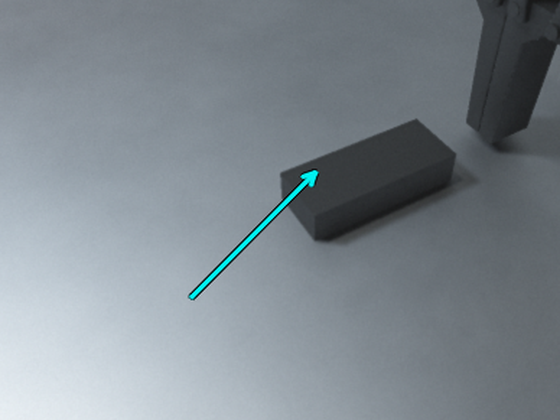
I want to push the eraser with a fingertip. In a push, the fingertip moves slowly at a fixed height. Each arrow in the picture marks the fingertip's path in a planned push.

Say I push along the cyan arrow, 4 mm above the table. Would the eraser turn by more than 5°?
Yes.
